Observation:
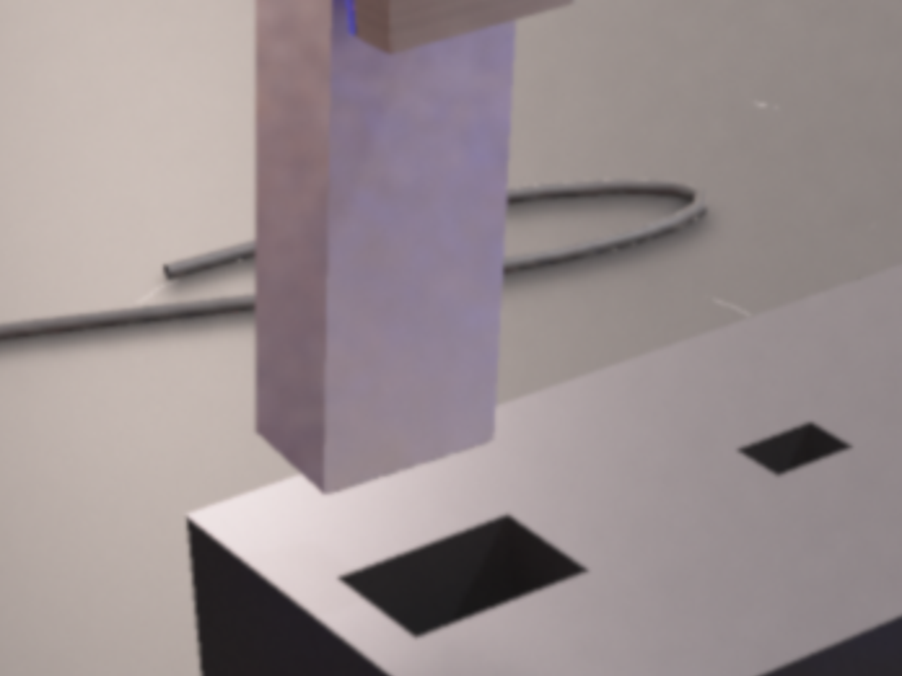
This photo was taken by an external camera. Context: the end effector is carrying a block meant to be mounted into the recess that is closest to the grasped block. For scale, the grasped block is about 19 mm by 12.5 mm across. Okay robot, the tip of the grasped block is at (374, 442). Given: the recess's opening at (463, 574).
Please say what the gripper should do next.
Swing the block's rear end 4° left and 4° to the far side, pivoting on its tip. Move the block 7.9 mm right and 0.9 mm to the near side. Then slide it straight in.

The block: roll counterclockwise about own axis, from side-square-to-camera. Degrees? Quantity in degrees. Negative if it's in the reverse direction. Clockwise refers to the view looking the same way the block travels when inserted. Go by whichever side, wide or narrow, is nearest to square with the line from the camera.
33

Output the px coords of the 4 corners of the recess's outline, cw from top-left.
(335, 577), (508, 513), (590, 570), (415, 638)

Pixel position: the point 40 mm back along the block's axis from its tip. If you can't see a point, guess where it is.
(384, 62)

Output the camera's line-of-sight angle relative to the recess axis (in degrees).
59°

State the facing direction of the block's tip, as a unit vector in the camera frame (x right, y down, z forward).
[-0.09, 0.79, 0.60]

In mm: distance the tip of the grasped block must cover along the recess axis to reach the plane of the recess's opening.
14.6 mm

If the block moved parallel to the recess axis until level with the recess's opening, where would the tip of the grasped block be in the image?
(381, 572)

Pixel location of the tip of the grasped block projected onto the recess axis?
(458, 444)

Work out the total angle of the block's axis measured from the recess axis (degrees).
6°
